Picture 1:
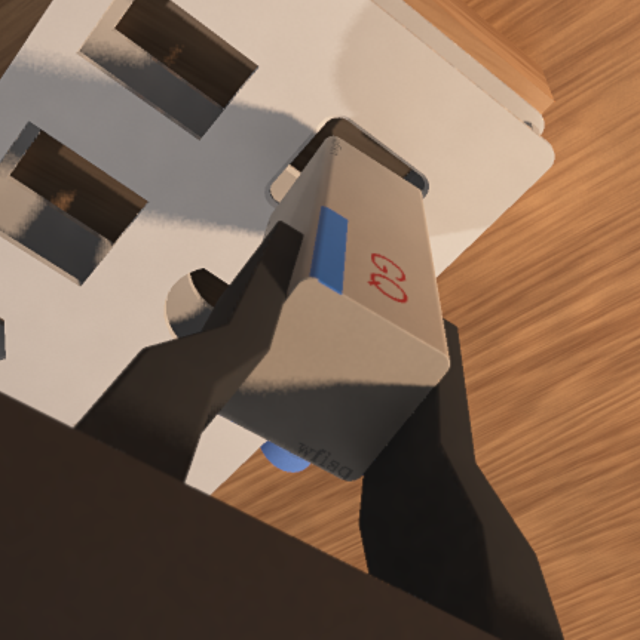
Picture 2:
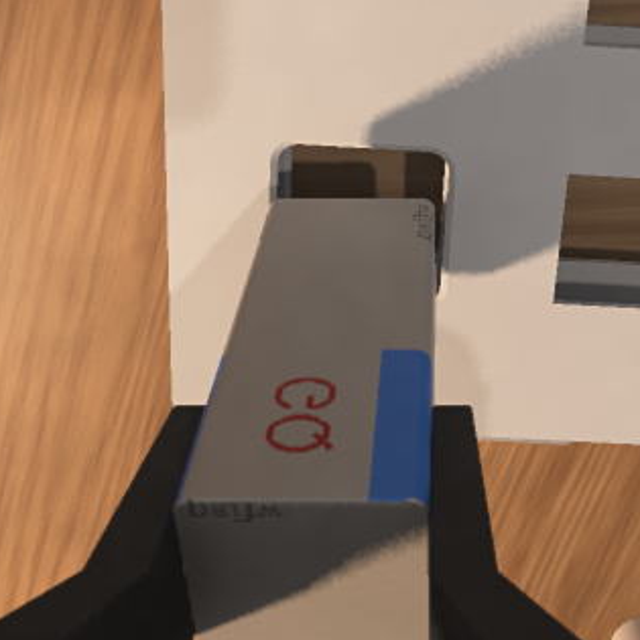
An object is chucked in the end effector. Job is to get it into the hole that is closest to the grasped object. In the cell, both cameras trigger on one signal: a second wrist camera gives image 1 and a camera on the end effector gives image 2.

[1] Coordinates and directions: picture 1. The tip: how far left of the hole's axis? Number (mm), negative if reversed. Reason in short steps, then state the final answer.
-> Tip at [346, 207], hole at [346, 190]
Gap along the axis ≈ 11.4 mm
Pushed straight in, it lands at [351, 184]
Its miss has a component of 3.9 px right
Scale that way ≈ 3.73 px/mm
Offset = 3.9 / 3.73 = 1.0 mm
=> -1.0

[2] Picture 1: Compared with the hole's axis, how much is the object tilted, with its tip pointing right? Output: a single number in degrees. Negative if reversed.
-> -4

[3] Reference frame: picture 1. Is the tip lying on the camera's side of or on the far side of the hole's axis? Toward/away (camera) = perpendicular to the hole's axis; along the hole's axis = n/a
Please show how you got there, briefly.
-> Picture 1: tip at [346, 207], hole at [346, 190]
Picture 2: tip at [355, 266], hole at [360, 228]
Let g be the gap along the axis, d the offset away from picture 1's camera, and s the offset to the right in picture 1
s ≈ 1.1 mm
In picture 1 it looks 4.1 mm out along the axis: 0.52 g + 0.85 d = 4.1
In picture 2 it looks 6.8 mm out along the axis: 0.41 g - 0.77 d + 0.48 s = 6.8
Solving: g = 11.3 mm, d = -2.1 mm
=> camera's side

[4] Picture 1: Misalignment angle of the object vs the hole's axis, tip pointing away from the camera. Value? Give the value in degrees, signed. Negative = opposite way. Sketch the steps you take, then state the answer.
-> If it were straight, the object would be seen about 33° from end-on
It's seen about 25° from end-on
Its rear end leans 33 - 25 = 8° towards the camera, so its tip points away from the camera
=> +8

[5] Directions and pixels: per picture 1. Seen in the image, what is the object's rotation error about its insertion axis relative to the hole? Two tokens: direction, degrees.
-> anticlockwise 4

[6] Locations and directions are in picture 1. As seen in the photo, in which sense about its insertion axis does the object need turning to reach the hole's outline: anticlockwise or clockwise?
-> clockwise
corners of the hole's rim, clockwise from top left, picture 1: [335, 112], [430, 184], [356, 261], [263, 195]
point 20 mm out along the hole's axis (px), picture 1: [335, 232]
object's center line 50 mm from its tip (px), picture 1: [336, 325]
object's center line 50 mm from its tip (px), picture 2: [323, 481]
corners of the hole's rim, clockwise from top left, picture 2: [276, 144], [450, 154], [439, 308], [274, 299]
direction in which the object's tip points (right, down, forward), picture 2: [0.00, -0.46, 0.89]
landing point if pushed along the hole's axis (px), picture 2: [359, 240]

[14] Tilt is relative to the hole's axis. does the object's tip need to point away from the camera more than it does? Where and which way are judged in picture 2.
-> yes

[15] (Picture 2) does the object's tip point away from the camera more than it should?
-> no

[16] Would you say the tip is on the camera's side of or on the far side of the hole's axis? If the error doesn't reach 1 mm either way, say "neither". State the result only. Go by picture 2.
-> far side

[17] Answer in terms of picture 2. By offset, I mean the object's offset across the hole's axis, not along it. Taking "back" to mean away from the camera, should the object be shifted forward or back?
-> forward
